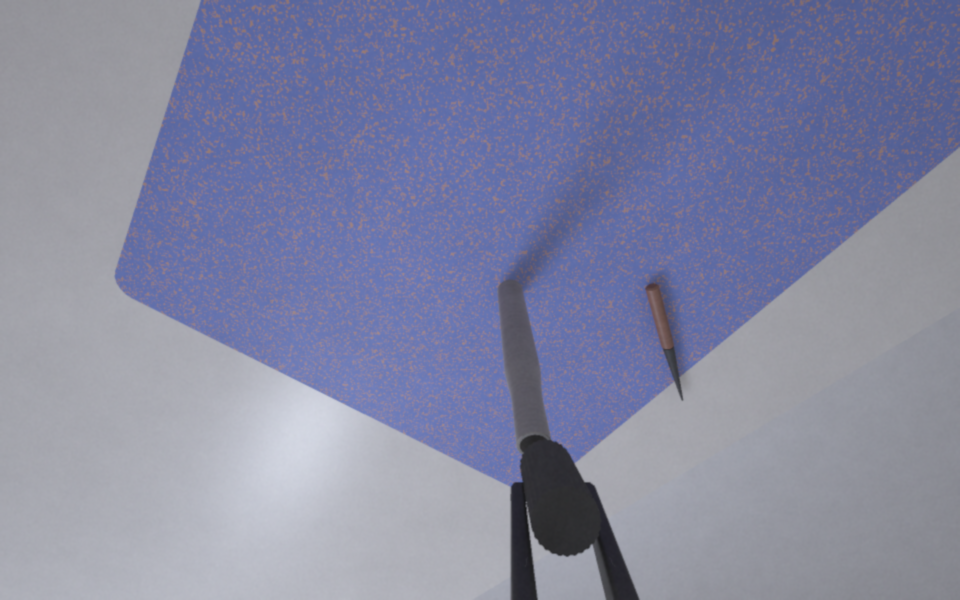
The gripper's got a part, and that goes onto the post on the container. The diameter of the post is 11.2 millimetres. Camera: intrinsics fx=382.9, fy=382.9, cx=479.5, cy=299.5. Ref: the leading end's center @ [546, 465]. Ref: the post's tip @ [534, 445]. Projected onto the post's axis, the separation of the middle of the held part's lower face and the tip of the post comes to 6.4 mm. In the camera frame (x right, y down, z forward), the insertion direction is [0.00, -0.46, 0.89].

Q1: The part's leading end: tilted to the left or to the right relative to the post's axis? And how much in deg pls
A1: Left, 4°

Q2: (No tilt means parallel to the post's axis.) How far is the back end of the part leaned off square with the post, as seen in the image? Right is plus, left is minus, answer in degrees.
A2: 4°
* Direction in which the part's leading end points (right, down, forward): [0.02, 0.01, 1.00]
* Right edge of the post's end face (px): [552, 442]

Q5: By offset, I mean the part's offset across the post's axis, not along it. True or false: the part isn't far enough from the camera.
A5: False

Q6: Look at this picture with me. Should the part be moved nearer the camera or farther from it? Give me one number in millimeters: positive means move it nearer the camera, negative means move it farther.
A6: +1.8 mm
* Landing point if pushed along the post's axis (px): [542, 448]

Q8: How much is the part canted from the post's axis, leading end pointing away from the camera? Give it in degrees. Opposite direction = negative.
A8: +28

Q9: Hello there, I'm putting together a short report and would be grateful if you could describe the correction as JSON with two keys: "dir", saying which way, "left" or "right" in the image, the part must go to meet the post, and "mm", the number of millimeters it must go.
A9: {"dir": "left", "mm": 2.5}
